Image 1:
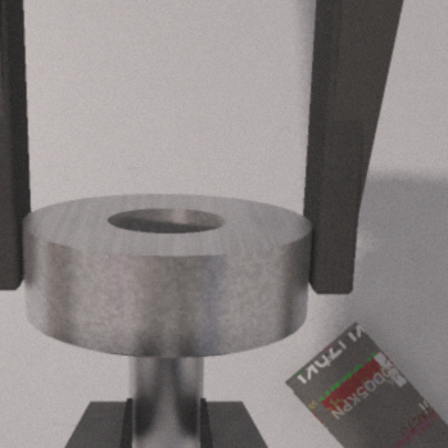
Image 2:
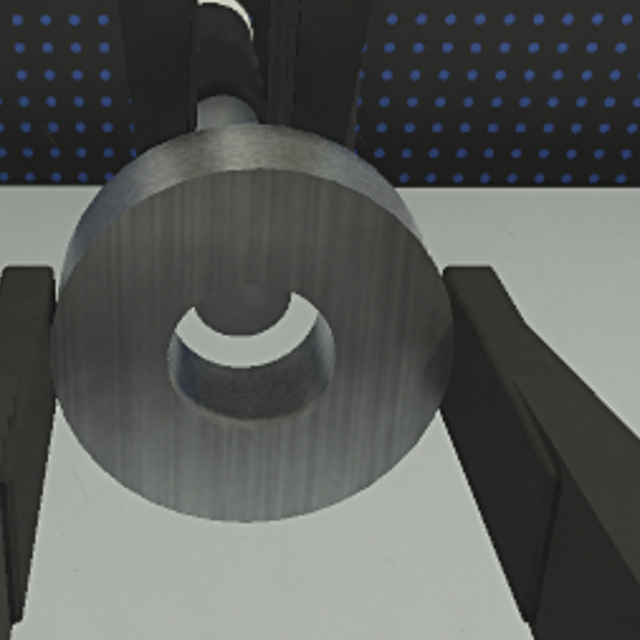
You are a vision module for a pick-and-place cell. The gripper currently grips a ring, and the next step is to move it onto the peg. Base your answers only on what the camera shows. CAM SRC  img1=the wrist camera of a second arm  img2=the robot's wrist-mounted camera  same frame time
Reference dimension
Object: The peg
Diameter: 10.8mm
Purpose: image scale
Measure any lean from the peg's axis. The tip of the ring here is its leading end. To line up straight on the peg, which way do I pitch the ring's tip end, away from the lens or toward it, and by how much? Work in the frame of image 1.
Toward the lens, 4.7°

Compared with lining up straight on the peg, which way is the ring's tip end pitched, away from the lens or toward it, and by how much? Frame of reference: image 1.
Away from the lens, 4.7°

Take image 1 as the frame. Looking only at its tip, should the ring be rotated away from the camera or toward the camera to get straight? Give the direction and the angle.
Toward the camera, 4.7°

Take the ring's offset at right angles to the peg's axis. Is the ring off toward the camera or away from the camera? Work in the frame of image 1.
toward the camera

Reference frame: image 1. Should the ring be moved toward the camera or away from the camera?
away from the camera

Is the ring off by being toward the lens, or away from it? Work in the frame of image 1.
Toward the lens, 0.7 mm.
